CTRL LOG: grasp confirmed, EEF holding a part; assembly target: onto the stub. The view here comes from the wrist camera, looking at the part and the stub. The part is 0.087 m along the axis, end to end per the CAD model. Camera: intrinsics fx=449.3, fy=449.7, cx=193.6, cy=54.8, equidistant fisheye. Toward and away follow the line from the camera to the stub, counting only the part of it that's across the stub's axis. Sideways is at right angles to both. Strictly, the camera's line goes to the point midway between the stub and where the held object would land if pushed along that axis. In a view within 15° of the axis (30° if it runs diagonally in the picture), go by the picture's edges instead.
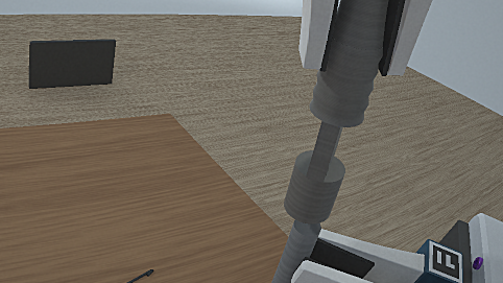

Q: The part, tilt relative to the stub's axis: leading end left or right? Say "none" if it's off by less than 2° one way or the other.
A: none
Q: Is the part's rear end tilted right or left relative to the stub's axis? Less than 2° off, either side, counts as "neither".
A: neither
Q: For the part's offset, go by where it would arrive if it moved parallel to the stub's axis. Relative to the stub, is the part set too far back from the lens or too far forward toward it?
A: Too far back from the lens, 2.2 mm.
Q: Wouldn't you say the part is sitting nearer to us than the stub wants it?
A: No
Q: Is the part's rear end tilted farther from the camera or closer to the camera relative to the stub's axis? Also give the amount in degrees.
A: Farther, 1°
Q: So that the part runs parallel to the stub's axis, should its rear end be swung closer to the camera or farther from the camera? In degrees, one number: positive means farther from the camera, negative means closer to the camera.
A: -1
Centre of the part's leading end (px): (307, 207)
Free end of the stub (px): (307, 225)
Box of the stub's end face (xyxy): [293, 215, 321, 236]
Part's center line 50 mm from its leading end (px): (349, 65)
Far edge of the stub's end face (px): (310, 216)
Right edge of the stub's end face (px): (320, 230)
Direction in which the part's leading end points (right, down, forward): [-0.10, 0.91, 0.41]
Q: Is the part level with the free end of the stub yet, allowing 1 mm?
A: No
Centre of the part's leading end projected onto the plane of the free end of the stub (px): (302, 219)
